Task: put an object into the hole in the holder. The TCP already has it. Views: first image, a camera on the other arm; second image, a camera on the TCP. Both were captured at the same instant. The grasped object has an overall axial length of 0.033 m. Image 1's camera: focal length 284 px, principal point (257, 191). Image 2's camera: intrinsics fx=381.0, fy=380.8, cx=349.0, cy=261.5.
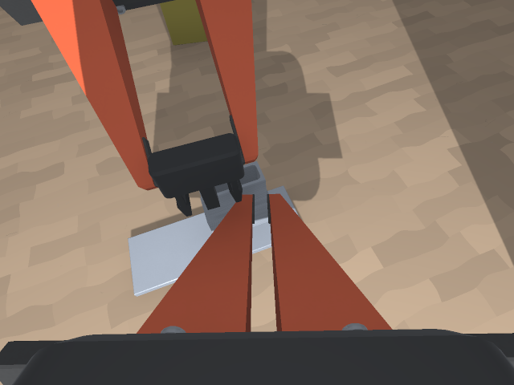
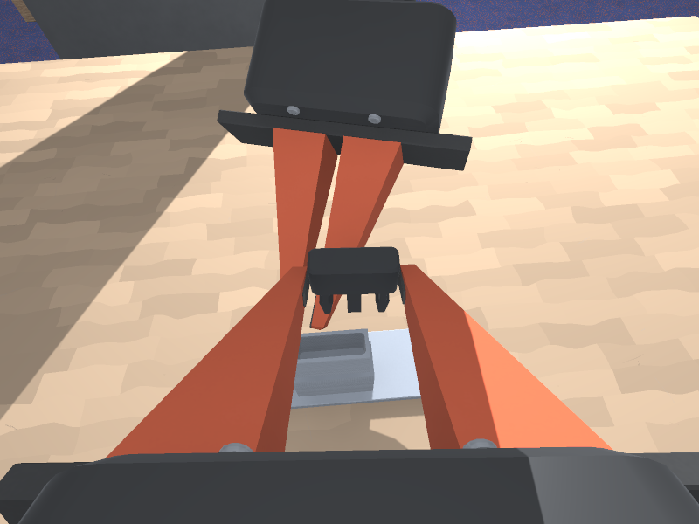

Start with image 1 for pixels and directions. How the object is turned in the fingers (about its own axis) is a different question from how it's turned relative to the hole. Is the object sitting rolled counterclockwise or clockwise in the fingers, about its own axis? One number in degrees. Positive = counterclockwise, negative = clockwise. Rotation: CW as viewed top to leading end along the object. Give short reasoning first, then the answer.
Across its leading end, its midline runs from (184, 209) to (239, 193)
Square in the fingers, that would run from (184, 209) to (239, 193)
So it's rolled about 0°
=> 0
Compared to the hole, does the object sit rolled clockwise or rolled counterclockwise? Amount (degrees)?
Clockwise, 3 degrees
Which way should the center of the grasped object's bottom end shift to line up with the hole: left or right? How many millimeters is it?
Right, 10.8 mm
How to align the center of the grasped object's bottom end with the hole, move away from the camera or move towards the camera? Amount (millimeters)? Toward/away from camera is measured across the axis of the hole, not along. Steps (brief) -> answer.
Image 1: leading end at (212, 201), hole at (230, 180)
Image 2: leading end at (354, 304), hole at (329, 345)
Let g be the gap along the axis, d the offset away from image 1's camera, and s the offset to the right in image 1
s ≈ -10.8 mm
In image 1 it looks -7.1 mm out along the axis: 0.59 g + 0.81 d + 0.05 s = -7.1
In image 2 it looks 14.6 mm out along the axis: 0.37 g - 0.92 d + 0.13 s = 14.6
Solving: g = 8.2 mm, d = -14.1 mm
=> Away, 14.1 mm
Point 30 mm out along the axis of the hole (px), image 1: (219, 137)
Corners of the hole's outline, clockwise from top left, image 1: (199, 182), (255, 164), (261, 178), (204, 197)
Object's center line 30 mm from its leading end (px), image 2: (353, 263)
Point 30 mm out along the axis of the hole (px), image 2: (324, 312)
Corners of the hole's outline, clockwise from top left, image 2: (294, 337), (364, 332), (366, 354), (294, 359)
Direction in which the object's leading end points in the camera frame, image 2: [0.02, 0.56, 0.83]
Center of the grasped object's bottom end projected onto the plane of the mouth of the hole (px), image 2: (354, 313)
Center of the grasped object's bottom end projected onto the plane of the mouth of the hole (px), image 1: (216, 210)
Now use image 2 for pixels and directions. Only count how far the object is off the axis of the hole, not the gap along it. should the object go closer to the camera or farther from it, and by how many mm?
closer to the camera, 13.6 mm
